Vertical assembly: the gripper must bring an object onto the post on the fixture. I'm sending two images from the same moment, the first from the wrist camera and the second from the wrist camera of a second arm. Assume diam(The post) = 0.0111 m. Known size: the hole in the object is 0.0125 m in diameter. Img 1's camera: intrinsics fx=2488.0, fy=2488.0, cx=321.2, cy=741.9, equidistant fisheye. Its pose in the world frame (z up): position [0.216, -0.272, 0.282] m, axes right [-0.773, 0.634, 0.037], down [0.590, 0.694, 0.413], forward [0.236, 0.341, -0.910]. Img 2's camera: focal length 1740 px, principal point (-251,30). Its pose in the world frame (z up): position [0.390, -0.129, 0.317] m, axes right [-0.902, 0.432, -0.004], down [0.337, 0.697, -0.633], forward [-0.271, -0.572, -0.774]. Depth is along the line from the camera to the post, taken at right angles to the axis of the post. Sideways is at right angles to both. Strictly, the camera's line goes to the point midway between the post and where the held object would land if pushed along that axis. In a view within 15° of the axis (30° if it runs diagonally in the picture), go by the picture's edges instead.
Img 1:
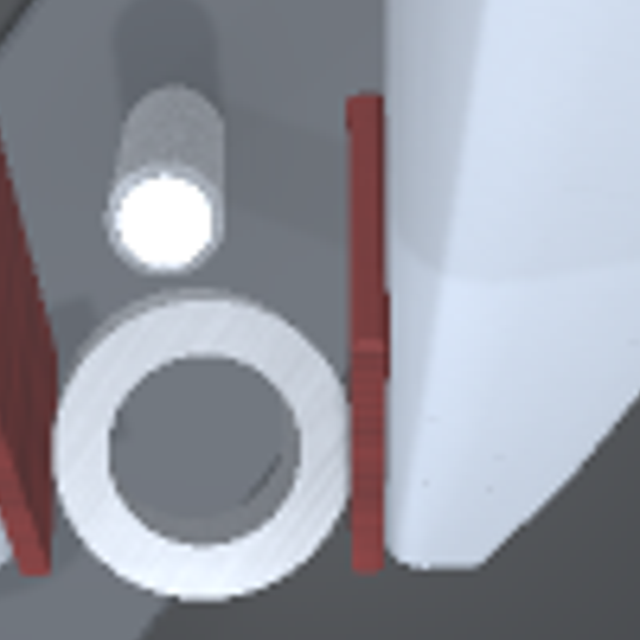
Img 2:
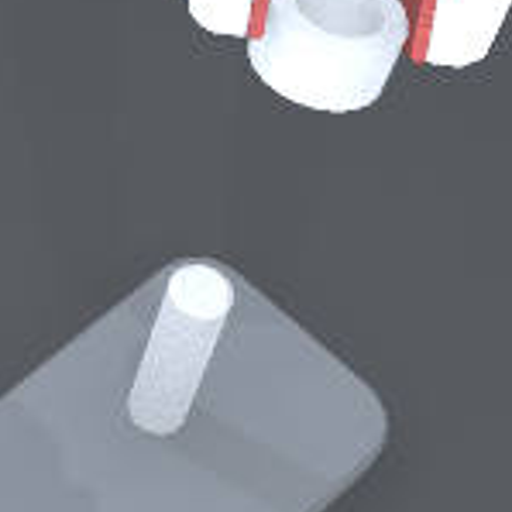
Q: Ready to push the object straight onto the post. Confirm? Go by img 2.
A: No. Tilt the object's tail end 10° closer to the camera, pivoting on its leading end. Move the object 3.5 mm left. Then push it straight on.
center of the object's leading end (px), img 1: (195,429)
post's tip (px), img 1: (165,222)
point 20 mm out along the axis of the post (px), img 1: (159,272)
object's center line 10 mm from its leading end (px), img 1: (203,448)
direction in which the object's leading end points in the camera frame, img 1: [-0.10, -0.25, 0.96]
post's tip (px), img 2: (202,287)
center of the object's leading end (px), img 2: (314,64)
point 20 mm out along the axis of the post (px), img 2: (226,224)
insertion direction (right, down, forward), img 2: [0.00, 0.63, 0.77]
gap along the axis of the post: 64.5 mm
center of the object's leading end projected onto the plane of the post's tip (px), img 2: (222,294)
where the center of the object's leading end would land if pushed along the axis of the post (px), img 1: (202,226)
